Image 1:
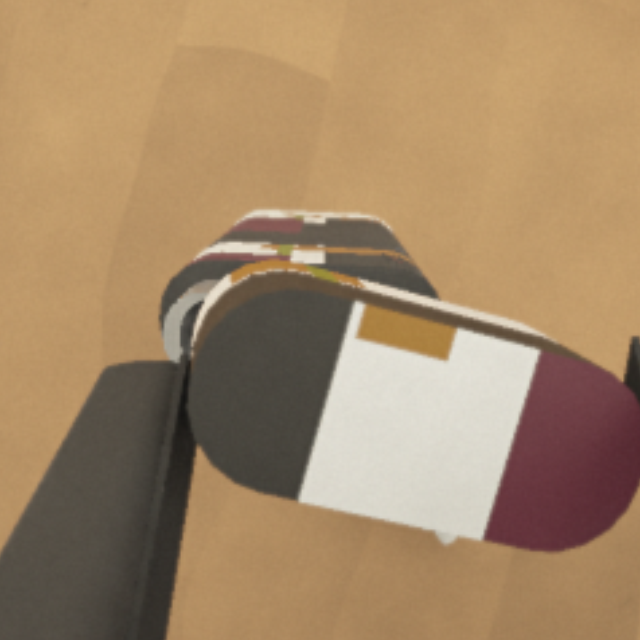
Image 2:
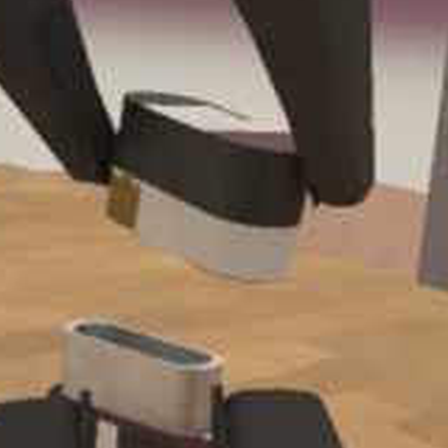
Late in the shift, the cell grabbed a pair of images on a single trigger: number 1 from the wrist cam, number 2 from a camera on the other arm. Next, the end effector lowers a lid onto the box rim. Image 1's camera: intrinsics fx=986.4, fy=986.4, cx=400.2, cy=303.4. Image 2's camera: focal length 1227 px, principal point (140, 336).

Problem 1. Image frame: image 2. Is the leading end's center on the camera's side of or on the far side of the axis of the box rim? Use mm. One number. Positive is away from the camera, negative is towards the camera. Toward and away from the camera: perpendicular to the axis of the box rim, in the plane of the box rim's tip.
-4.6
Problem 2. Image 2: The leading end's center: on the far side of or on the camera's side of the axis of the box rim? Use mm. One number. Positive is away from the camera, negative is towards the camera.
-4.6
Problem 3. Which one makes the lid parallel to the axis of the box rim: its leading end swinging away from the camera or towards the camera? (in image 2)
towards
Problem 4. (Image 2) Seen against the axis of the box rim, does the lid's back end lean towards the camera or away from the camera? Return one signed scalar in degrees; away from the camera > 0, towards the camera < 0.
-4
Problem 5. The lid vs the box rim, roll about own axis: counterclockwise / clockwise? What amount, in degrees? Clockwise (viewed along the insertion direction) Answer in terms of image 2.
13° clockwise
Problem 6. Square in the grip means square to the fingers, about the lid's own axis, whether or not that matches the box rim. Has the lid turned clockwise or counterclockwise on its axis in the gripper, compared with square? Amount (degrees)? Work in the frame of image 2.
19° clockwise
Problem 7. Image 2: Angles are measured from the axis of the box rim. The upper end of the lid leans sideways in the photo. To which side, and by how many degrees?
Right, 6°
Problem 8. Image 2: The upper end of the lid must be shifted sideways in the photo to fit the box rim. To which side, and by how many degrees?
Left, 6°
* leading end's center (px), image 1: (385, 371)
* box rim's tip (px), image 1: (300, 339)
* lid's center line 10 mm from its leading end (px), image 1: (405, 396)
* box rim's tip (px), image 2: (141, 343)
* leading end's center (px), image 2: (194, 242)
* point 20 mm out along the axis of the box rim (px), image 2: (149, 223)
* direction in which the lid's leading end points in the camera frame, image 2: [-0.16, 0.92, 0.35]
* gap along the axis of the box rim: 18.4 mm
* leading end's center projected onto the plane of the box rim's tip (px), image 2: (185, 354)
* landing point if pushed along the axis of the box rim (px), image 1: (376, 335)
